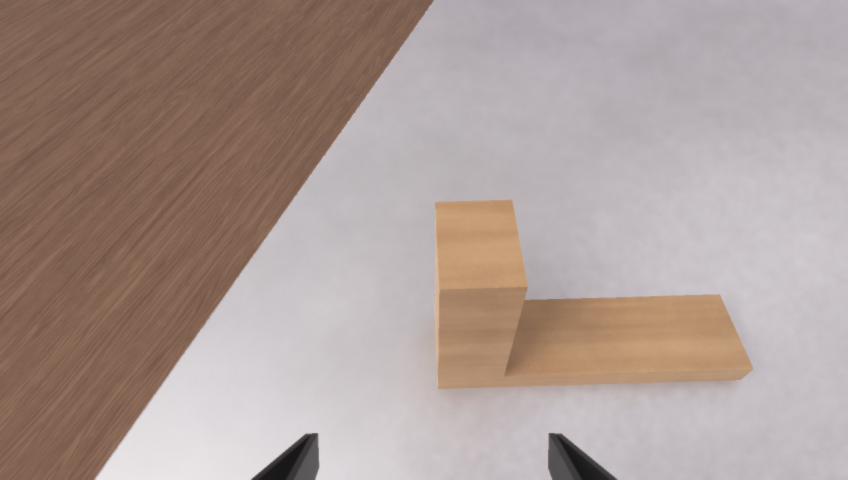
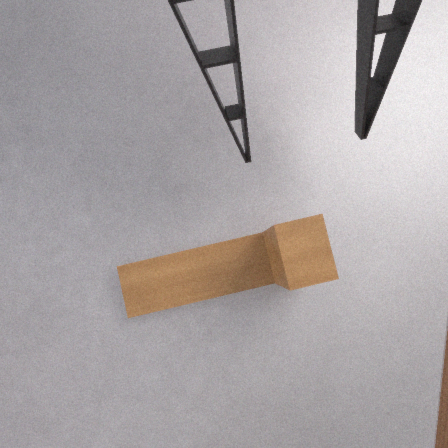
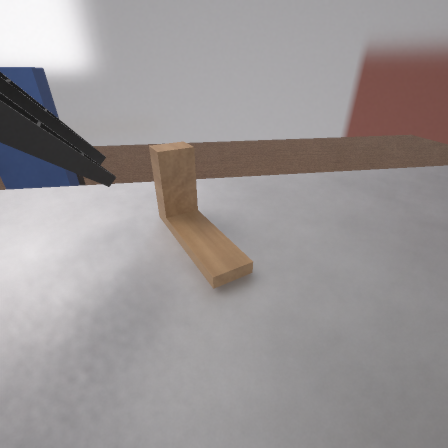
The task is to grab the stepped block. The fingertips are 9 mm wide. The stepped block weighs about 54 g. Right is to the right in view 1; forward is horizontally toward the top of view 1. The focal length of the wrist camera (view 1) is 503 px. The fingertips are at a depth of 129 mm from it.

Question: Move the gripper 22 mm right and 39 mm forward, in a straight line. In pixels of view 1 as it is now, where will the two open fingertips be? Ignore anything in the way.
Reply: (407, 315) and (601, 314)

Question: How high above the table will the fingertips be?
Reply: 55 mm

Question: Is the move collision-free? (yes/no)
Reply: yes
